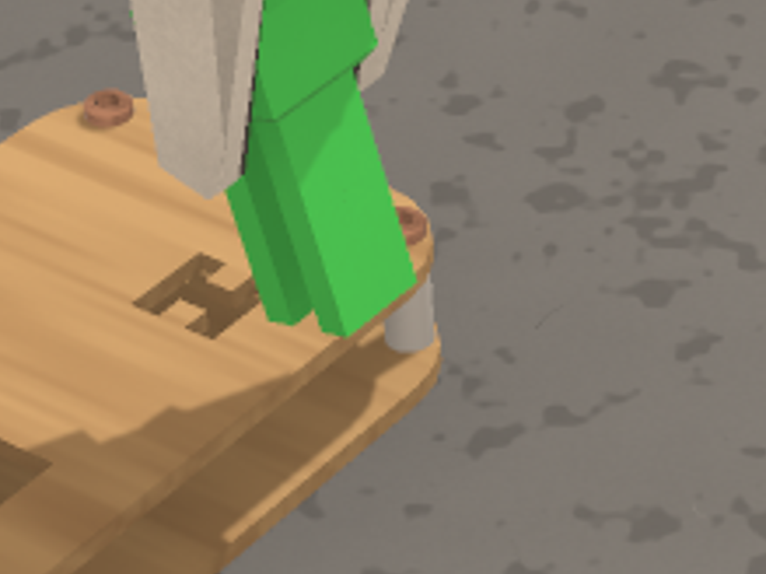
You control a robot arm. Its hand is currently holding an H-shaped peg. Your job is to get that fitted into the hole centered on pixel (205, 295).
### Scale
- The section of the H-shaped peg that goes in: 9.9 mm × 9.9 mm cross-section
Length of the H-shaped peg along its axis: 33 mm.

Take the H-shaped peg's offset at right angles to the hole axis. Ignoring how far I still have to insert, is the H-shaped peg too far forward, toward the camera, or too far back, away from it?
It's too far forward.

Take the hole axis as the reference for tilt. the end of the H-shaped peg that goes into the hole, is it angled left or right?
right

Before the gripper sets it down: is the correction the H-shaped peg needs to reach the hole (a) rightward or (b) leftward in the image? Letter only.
b

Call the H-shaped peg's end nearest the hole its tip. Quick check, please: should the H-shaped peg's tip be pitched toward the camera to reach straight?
No
